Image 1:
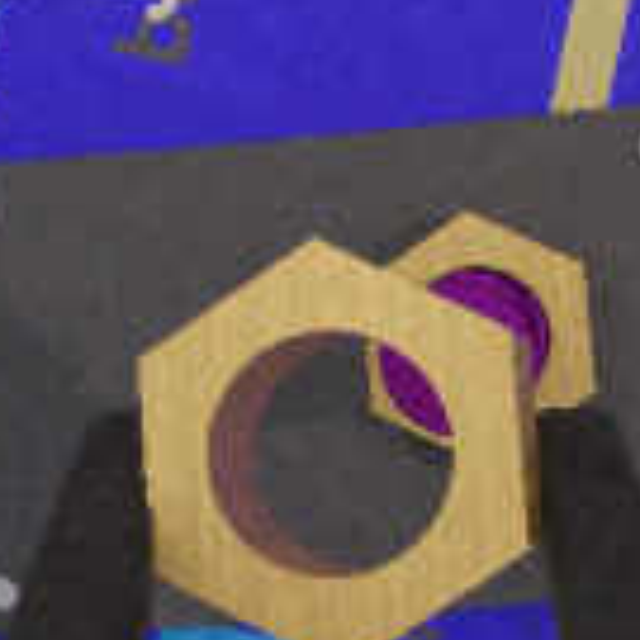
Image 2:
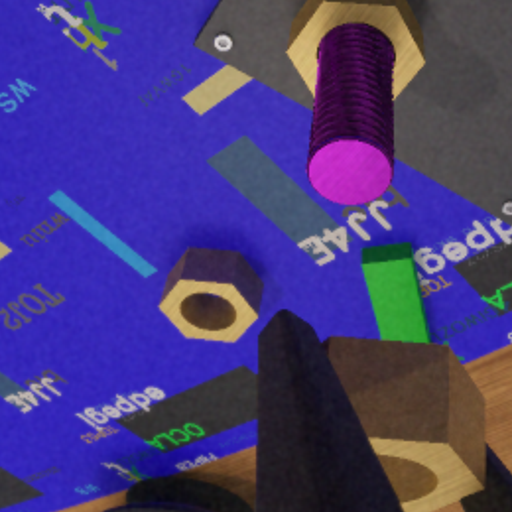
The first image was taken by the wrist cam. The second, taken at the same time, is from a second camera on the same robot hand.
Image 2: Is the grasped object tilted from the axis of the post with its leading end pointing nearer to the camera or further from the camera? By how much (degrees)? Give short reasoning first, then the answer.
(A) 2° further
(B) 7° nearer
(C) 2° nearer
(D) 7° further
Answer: Leading end at [378, 388]
10 mm back along its center line: [373, 455]
If it were straight, that would be at [375, 450]
The difference has a component of 5.3 px further from the camera
At about 4.08 px/mm, that's 5.3 / 4.08 = 1.3 mm
Its rear end leans asin(1.3 / 10) = 7° that way, so its leading end points nearer to the camera
So: B
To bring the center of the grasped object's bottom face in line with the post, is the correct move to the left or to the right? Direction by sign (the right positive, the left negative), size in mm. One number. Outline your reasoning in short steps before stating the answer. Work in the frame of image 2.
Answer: Leading end at [378, 388], post at [349, 173]
Gap along the axis ≈ 46.1 mm
Pushed straight on, it lands at [385, 171]
Its miss has a component of 35.2 px to the right
Scale that way ≈ 5.7 px/mm
Offset = 35.2 / 5.7 = 6.2 mm
So: -6.2
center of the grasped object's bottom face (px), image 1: [364, 454]
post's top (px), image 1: [459, 359]
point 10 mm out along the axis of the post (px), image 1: [453, 365]
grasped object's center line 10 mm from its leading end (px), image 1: [339, 454]
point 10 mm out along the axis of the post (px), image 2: [347, 211]
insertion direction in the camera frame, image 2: [0.19, -0.65, 0.74]
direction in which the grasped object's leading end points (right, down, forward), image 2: [0.18, -0.74, 0.65]
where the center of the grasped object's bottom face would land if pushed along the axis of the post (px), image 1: [413, 403]
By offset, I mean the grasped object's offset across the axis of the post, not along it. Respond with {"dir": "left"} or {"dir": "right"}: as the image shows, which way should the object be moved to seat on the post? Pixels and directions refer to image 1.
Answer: {"dir": "right"}
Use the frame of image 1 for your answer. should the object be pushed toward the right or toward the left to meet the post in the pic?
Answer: toward the right
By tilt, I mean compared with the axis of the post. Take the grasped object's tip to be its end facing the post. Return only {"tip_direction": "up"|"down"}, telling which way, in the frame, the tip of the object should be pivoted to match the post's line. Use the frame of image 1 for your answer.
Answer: {"tip_direction": "up"}
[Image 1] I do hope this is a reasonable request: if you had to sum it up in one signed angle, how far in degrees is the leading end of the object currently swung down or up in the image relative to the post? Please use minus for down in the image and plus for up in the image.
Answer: -6°
